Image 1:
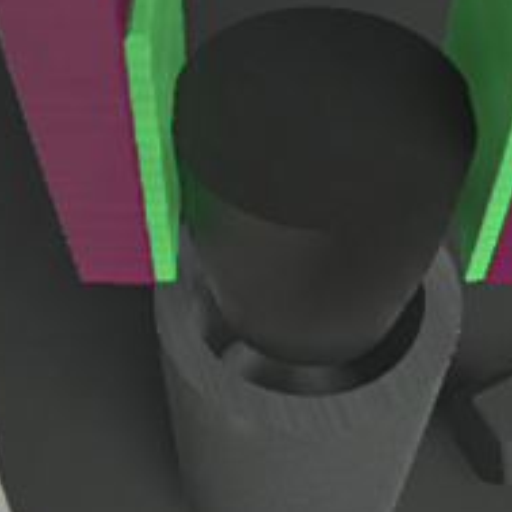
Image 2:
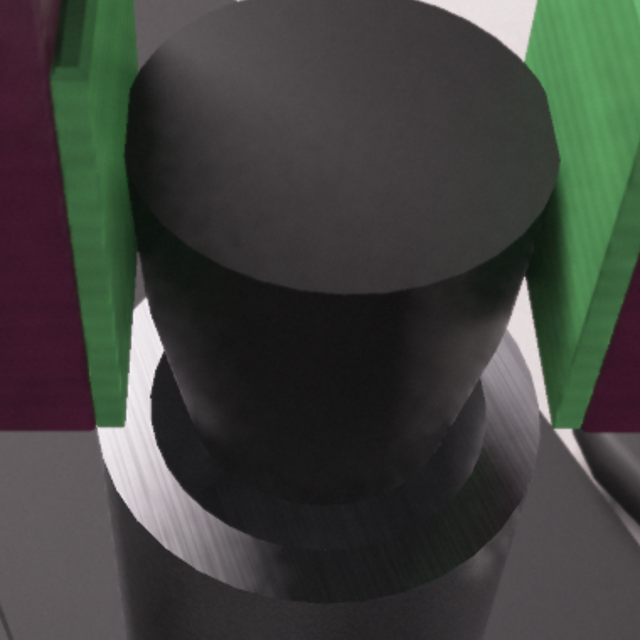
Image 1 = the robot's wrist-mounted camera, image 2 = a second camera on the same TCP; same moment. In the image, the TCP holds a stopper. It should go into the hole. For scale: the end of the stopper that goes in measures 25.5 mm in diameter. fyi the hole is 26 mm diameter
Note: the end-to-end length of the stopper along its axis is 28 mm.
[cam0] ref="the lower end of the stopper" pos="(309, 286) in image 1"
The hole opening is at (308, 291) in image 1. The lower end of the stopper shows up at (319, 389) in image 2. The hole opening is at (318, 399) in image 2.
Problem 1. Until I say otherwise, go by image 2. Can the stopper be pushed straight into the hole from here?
Yes. It's lined up and straight, so guide it straight in.
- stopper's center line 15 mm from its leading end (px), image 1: (316, 200)
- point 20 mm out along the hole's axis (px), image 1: (319, 175)
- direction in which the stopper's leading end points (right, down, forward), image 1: [-0.01, 0.67, 0.75]
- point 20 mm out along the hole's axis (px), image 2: (331, 225)
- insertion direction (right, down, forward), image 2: [-0.01, 0.67, 0.75]
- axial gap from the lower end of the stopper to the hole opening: 1.2 mm
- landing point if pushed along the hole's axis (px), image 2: (318, 398)
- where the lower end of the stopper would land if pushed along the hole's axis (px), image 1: (308, 292)
